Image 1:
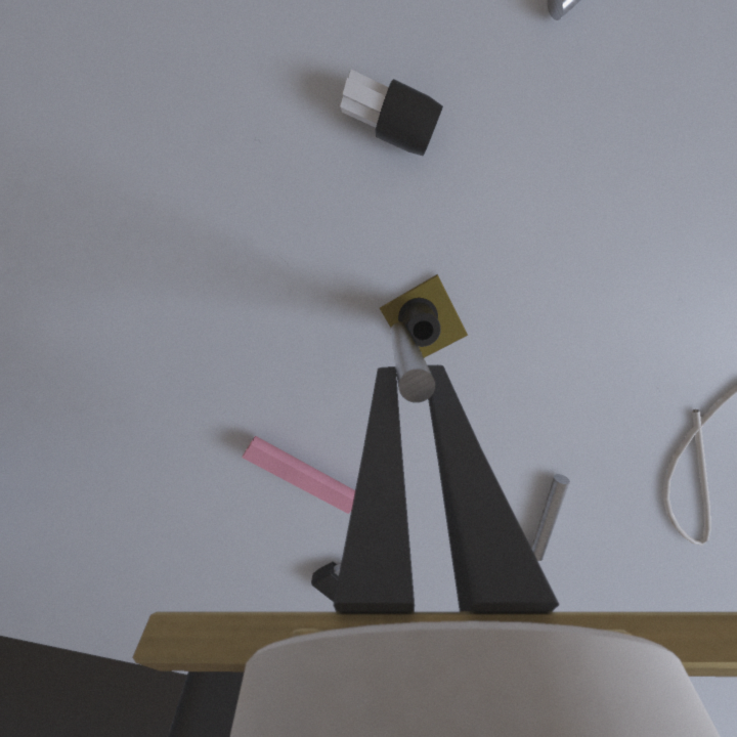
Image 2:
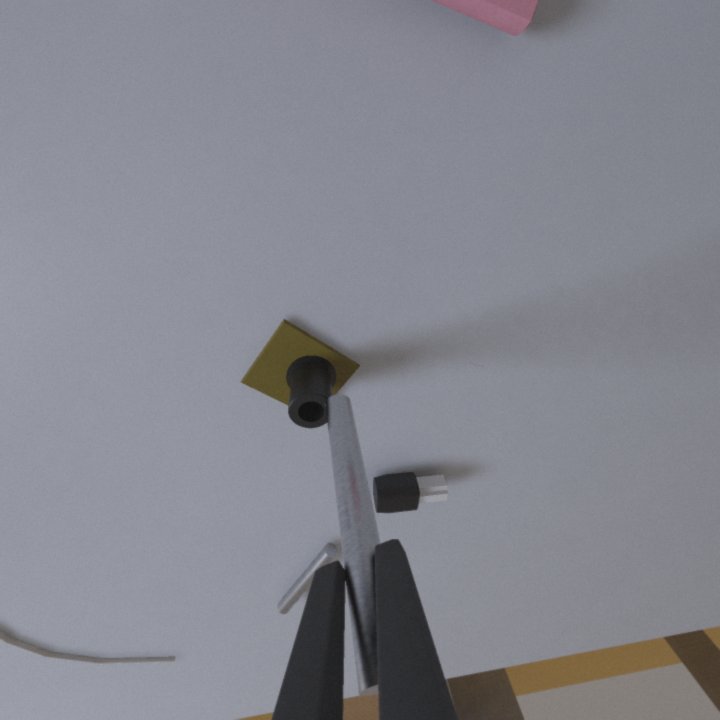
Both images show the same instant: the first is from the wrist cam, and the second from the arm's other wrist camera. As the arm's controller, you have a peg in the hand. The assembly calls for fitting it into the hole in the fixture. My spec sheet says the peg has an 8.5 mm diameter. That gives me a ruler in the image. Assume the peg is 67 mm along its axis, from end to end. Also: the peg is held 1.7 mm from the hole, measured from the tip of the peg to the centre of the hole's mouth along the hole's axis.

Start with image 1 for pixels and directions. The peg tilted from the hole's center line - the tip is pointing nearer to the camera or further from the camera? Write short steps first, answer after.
If it were straight, the peg would be seen about 18° from end-on
It's seen about 11° from end-on
Its rear end leans 18 - 11 = 7° nearer to the camera, so its tip points further from the camera
Final answer: further
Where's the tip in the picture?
[400, 331]
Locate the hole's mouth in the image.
[423, 330]
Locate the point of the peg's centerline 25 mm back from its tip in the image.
[404, 345]
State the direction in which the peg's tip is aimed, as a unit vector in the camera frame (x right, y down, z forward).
[0.04, -0.30, 0.95]
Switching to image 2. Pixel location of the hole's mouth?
[311, 411]
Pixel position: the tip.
[338, 403]
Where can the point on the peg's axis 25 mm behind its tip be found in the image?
[348, 469]
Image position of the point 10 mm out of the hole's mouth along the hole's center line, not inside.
[310, 432]
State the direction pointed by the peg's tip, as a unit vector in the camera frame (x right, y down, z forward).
[-0.17, -0.59, 0.79]
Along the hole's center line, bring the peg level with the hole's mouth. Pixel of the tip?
[337, 400]
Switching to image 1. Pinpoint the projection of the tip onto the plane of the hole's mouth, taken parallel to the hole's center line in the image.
[400, 330]
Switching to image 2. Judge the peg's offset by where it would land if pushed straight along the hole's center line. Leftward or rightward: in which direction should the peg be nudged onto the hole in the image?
Leftward
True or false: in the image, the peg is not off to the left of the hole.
True
